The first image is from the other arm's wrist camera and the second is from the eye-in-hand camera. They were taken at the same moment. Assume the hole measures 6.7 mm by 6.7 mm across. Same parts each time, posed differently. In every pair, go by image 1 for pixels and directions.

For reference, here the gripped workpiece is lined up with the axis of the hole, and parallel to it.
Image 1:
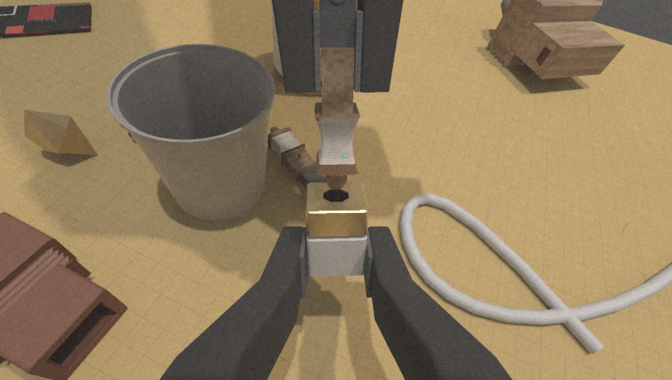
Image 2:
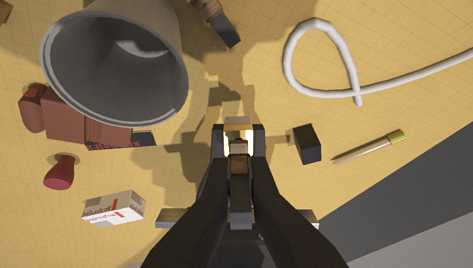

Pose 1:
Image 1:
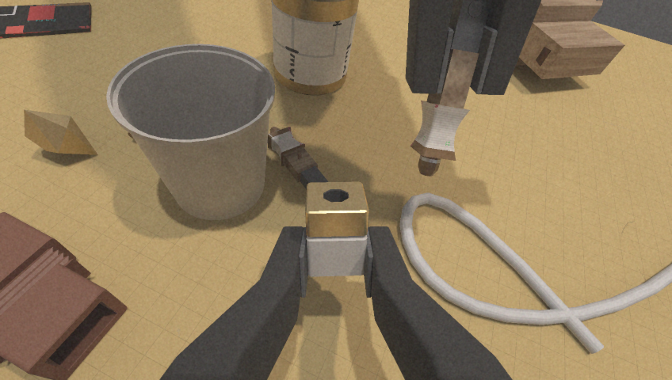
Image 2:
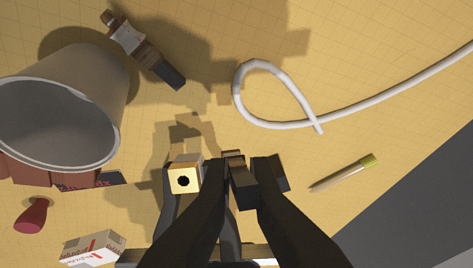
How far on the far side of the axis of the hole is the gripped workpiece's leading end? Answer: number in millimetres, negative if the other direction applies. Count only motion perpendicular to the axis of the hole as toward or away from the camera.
17
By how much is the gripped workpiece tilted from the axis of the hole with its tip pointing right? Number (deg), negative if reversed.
-7
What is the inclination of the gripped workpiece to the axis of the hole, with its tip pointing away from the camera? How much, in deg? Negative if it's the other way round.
-11
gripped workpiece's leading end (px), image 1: [426, 174]
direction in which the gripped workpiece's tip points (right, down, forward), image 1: [-0.16, 0.93, 0.33]

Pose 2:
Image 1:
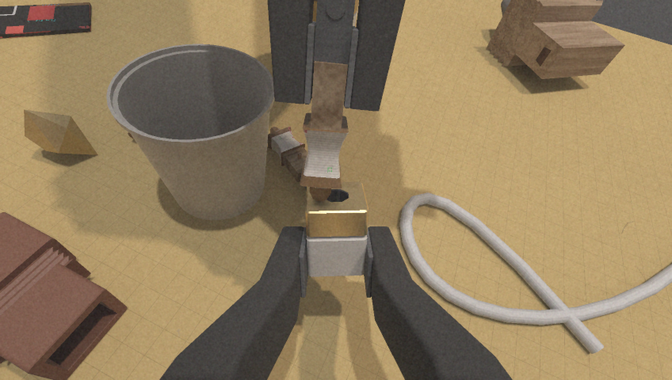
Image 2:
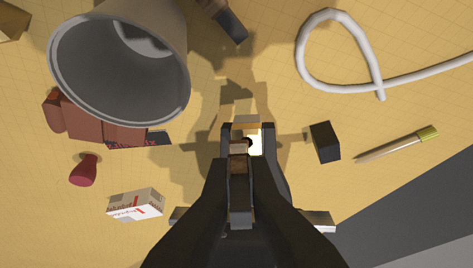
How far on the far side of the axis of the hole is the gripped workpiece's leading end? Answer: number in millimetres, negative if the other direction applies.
-2
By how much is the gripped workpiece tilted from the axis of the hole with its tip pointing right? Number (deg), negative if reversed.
-5
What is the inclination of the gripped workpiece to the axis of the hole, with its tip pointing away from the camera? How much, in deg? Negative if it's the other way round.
0
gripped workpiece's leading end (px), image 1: [319, 197]
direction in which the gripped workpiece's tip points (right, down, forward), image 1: [-0.09, 0.87, 0.48]

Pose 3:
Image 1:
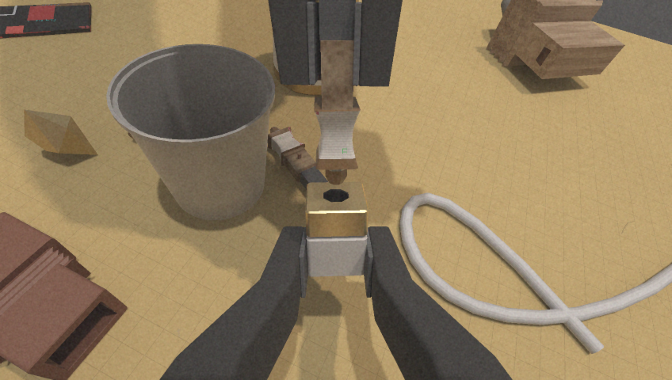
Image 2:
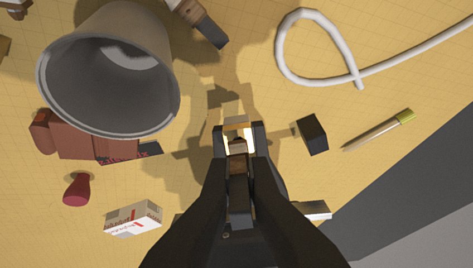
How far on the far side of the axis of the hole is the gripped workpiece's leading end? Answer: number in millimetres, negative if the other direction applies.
0
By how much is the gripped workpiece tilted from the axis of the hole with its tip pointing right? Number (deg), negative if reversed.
0
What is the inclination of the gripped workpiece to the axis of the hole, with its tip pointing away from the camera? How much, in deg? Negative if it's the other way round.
0
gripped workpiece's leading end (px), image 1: [335, 181]
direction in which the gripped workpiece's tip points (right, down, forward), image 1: [0.00, 0.87, 0.49]

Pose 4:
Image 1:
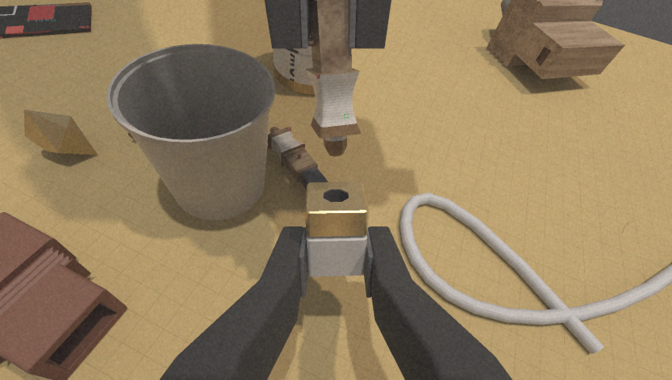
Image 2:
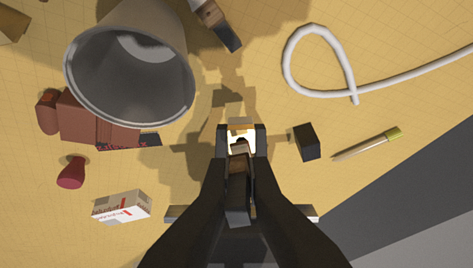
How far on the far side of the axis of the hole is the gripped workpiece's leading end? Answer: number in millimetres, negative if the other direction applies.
2
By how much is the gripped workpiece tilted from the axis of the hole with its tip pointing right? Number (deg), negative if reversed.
3
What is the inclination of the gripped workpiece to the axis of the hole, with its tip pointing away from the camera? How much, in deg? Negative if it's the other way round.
-3
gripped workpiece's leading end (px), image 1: [335, 153]
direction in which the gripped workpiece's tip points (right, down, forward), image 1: [0.05, 0.89, 0.45]
